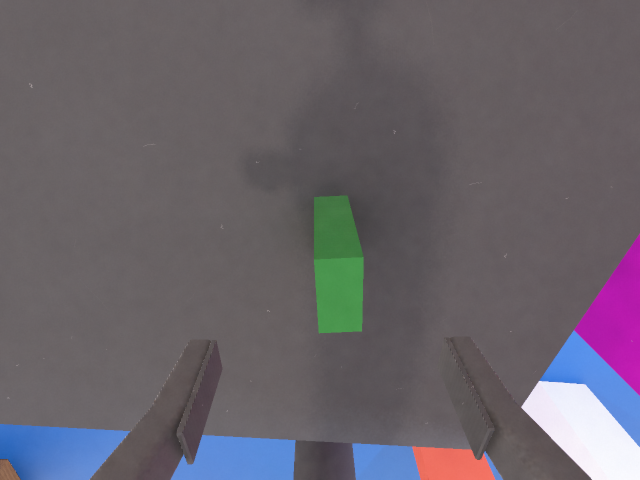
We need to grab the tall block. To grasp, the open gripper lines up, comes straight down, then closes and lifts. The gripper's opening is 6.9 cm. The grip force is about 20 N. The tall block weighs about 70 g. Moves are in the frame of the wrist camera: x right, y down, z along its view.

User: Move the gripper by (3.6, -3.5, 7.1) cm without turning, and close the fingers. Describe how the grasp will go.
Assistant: A finger hits the tall block on the way in.

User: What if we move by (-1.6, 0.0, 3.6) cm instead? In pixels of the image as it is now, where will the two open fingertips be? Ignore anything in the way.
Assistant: (210, 323) and (371, 321)

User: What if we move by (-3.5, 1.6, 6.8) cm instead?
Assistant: (195, 336) and (325, 335)
